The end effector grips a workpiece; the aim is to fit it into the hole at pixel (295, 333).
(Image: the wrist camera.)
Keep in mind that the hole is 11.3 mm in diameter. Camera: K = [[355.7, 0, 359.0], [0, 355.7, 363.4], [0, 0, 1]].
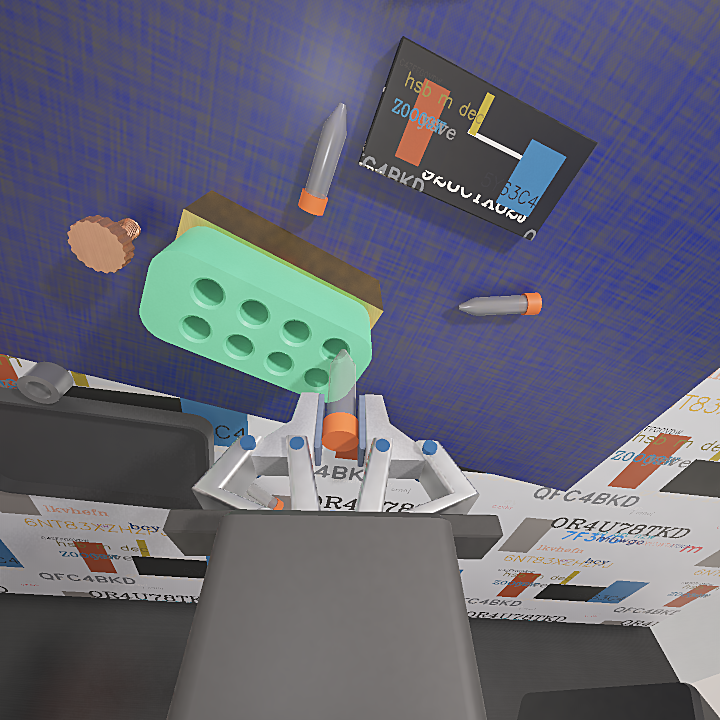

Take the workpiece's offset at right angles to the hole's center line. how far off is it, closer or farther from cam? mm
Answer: farther, 5 mm

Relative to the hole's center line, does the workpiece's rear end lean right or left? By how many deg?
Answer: 1.0° right

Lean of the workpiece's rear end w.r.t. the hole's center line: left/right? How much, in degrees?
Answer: 1.0° right

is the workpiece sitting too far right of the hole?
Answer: yes

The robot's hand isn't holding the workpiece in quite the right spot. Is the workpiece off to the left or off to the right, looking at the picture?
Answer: It's off to the right.

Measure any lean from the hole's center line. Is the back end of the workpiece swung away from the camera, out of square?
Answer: Yes

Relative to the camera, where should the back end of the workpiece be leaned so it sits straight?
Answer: Toward the camera

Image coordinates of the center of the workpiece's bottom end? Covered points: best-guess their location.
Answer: (343, 351)

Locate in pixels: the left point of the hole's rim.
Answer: (281, 331)

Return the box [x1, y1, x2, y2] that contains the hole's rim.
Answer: [281, 321, 309, 344]

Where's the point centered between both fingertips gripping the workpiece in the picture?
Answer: (341, 404)

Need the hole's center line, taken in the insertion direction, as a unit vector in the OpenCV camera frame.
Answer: [-0.01, -0.60, 0.80]

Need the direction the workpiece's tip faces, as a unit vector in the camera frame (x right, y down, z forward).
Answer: [-0.01, -0.70, 0.71]

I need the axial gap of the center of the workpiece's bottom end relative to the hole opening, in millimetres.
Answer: 0

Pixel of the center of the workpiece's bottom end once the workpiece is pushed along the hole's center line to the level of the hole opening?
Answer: (343, 350)

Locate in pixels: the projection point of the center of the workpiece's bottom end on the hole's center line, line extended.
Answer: (295, 333)

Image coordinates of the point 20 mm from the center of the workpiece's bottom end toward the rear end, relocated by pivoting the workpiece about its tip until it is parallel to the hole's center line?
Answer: (342, 381)
